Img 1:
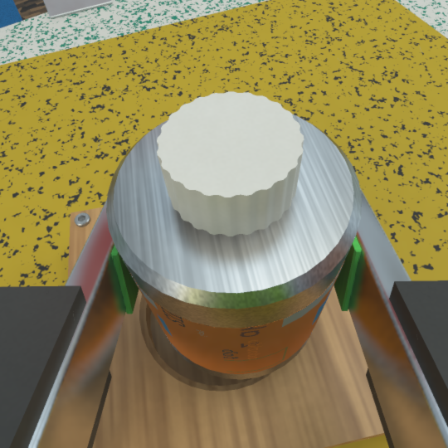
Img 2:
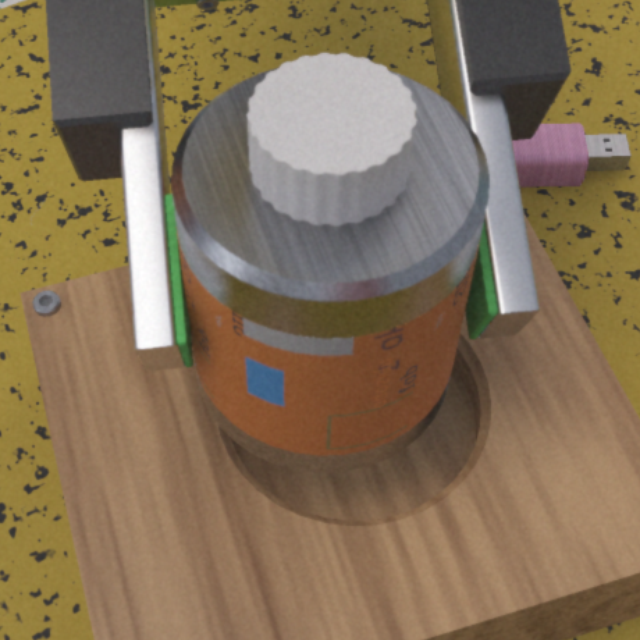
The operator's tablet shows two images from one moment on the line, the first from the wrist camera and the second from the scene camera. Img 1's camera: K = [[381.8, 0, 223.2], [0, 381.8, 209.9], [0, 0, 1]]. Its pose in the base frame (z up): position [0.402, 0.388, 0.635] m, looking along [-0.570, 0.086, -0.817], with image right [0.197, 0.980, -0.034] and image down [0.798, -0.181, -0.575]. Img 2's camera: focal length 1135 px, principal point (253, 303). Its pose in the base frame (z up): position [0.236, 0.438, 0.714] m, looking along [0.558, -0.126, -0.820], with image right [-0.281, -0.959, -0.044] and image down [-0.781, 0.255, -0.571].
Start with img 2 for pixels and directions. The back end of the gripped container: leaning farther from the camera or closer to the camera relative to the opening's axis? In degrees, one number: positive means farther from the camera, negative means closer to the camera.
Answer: 0
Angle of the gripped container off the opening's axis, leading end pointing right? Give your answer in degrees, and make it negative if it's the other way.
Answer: -1
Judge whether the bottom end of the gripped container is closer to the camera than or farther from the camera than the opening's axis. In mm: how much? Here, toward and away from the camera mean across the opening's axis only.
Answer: Farther, 1 mm
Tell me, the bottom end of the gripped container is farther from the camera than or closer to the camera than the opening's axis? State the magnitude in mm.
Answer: Farther, 1 mm
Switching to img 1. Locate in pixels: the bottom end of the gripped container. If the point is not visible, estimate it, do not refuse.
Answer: (237, 297)
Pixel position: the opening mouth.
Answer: (220, 303)
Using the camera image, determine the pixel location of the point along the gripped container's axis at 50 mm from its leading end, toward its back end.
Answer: (233, 212)
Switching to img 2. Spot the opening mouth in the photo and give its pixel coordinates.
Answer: (352, 398)
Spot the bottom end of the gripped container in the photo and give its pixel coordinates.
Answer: (322, 363)
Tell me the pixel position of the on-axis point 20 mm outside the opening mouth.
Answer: (355, 347)
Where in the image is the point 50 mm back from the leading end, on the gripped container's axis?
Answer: (328, 208)
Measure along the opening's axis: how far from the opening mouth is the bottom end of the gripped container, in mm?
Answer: 11 mm
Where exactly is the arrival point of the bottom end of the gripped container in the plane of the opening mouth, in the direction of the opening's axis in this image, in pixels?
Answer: (321, 390)
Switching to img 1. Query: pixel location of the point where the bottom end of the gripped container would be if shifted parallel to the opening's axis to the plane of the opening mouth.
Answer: (237, 309)
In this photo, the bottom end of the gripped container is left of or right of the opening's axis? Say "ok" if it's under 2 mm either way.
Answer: Right
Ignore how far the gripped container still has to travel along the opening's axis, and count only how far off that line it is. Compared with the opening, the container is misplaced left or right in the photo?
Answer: Right
